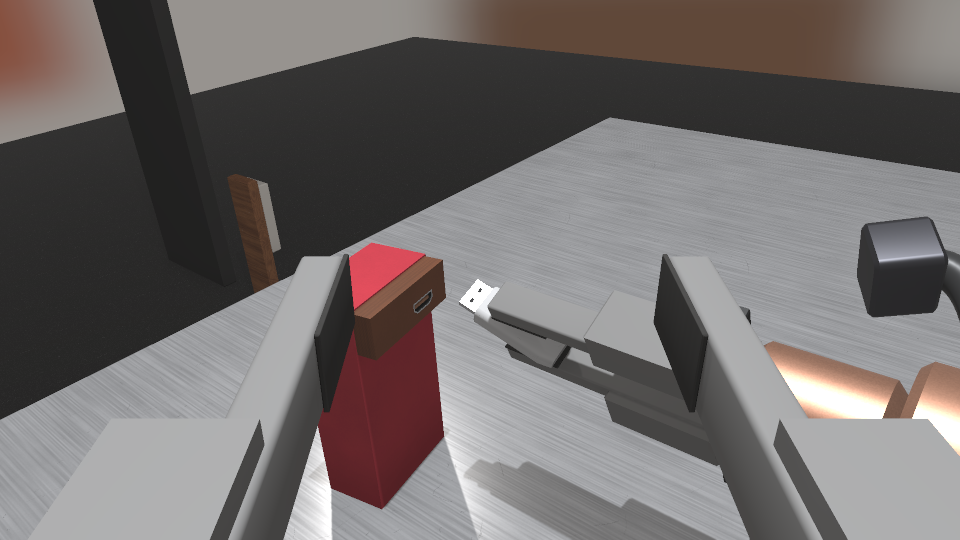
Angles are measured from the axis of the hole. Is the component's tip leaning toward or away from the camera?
It's leaning toward the camera.
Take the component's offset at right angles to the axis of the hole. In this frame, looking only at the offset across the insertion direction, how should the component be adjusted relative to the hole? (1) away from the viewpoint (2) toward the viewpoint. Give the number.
1
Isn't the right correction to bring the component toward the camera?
No
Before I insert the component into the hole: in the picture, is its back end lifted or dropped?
Dropped
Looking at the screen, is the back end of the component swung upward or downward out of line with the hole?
downward
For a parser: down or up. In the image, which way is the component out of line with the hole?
up
